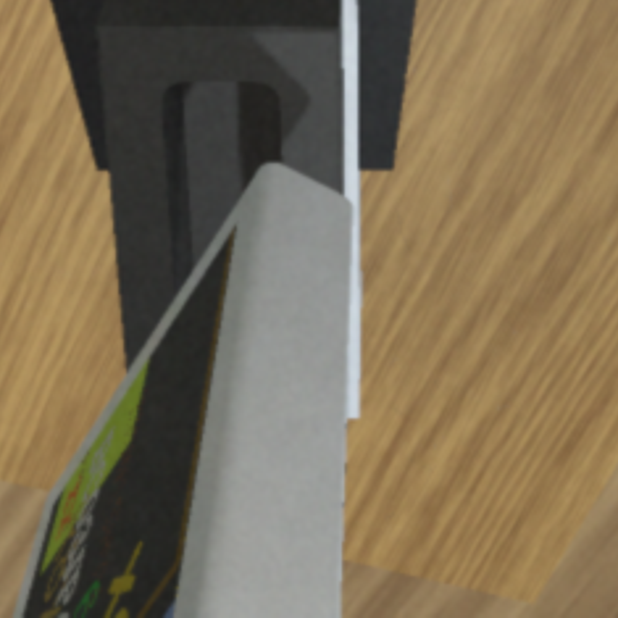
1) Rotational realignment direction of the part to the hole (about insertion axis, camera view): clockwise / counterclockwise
counterclockwise

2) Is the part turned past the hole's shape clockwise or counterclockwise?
clockwise

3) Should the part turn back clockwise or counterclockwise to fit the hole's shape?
counterclockwise

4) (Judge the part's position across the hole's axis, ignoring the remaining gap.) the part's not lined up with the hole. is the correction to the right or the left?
to the right

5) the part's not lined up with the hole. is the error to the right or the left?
to the left

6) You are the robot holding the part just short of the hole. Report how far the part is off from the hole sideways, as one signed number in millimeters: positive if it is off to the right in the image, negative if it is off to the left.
-3 mm

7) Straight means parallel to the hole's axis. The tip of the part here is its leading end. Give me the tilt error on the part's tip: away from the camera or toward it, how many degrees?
Away from the camera, 2°

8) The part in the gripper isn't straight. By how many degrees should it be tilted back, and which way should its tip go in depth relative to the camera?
2°, tip toward the camera
